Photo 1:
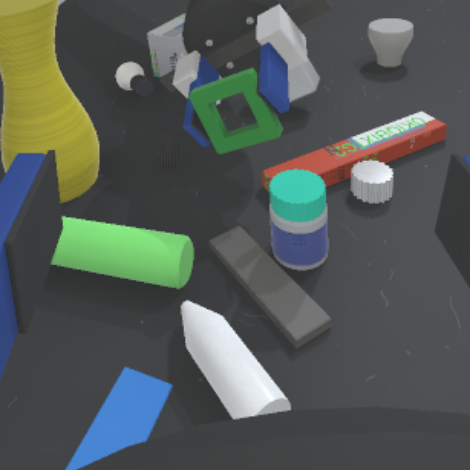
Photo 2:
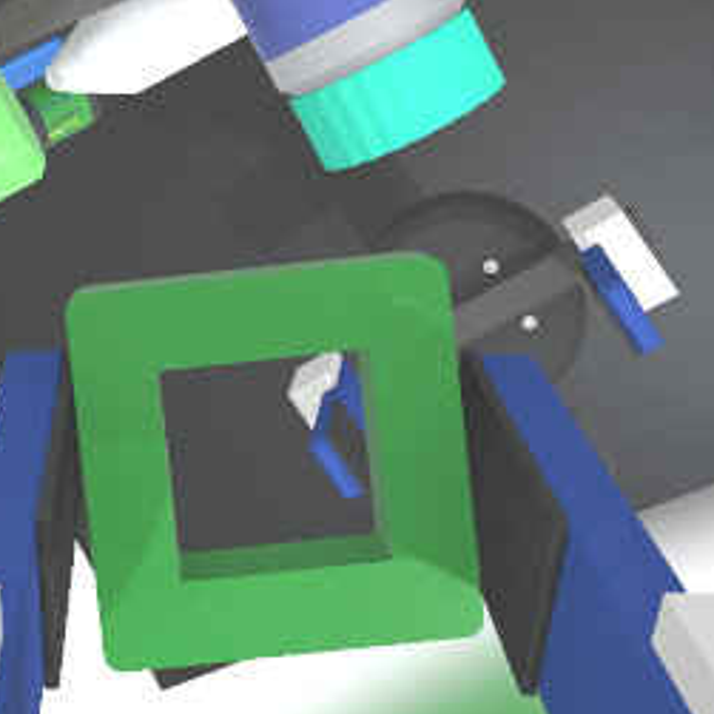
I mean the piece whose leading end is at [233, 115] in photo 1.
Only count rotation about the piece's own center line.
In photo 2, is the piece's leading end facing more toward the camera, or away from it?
away
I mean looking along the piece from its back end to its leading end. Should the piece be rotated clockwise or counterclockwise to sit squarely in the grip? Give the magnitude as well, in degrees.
clockwise, 6.6°
